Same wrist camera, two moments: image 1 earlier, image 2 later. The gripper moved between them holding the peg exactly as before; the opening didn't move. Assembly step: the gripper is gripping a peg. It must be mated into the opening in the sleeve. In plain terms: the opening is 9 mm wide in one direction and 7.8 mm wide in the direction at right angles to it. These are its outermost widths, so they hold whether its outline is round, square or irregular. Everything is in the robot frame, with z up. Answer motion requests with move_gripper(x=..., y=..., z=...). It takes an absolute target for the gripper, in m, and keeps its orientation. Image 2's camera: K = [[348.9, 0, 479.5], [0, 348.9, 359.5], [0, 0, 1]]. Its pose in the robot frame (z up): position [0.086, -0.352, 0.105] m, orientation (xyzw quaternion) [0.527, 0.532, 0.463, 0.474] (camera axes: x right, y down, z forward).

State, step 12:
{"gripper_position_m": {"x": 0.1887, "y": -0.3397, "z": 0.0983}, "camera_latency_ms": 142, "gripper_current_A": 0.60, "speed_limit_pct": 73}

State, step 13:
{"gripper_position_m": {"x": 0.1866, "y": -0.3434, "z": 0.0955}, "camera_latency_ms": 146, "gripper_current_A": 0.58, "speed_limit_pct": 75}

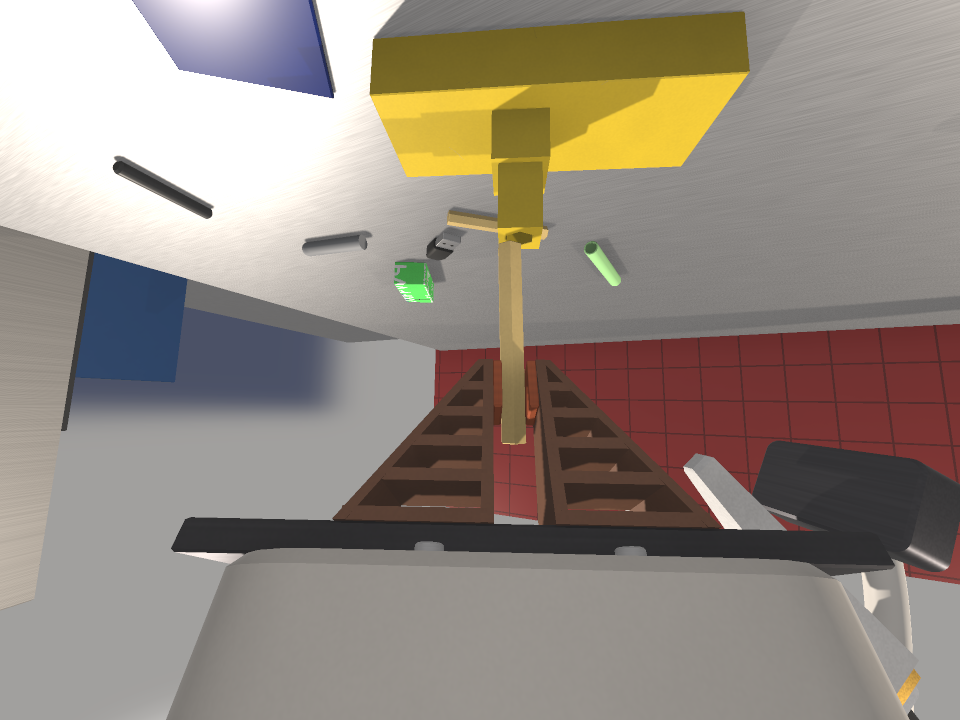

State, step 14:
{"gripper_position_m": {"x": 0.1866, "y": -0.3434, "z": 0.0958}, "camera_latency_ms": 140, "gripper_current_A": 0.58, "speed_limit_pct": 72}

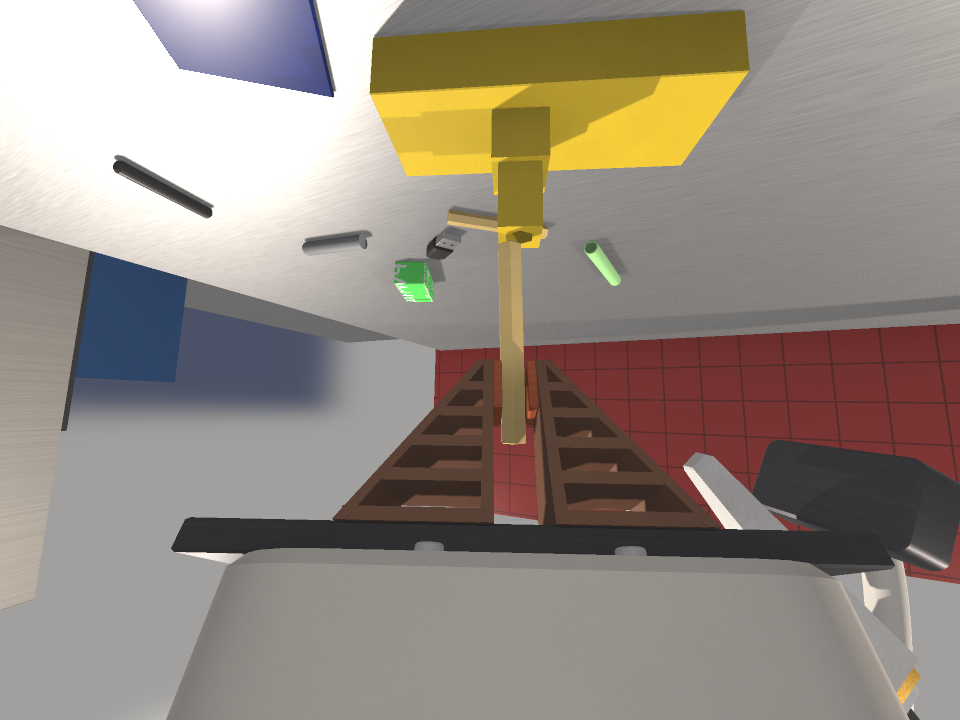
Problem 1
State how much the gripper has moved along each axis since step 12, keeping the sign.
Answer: {"x": -0.0021, "y": -0.0037, "z": -0.0025}

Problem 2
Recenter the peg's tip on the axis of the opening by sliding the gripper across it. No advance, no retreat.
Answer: move_gripper(x=0.1865, y=-0.3403, z=0.0958)

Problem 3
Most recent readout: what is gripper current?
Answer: 0.58 A

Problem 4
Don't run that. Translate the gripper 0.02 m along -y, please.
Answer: move_gripper(x=0.1866, y=-0.3634, z=0.0958)
